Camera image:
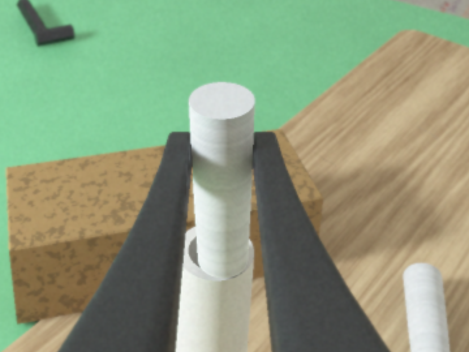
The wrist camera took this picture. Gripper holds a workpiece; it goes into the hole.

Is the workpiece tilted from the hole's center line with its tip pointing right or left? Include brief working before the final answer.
Tip at [223, 258]
30 mm back along its center line: [222, 152]
If it were straight, that would be at [228, 152]
The difference has a component of 5.9 px left
At about 4.71 px/mm, that's 5.9 / 4.71 = 1.3 mm
Its upper end leans asin(1.3 / 30) = 2° that way, so its tip points right
So: Right
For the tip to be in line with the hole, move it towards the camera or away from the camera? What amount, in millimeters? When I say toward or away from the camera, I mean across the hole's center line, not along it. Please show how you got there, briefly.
Tip at [223, 258], hole at [215, 250]
Gap along the axis ≈ 2.8 mm
Pushed straight in, it lands at [222, 267]
Its miss has a component of 16.8 px towards the camera
Scale that way ≈ 3.21 px/mm
Offset = 16.8 / 3.21 = 5.2 mm
So: Away, 5.2 mm
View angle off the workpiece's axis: 45°
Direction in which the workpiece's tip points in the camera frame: [0.01, 0.91, 0.42]
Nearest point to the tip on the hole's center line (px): [215, 241]
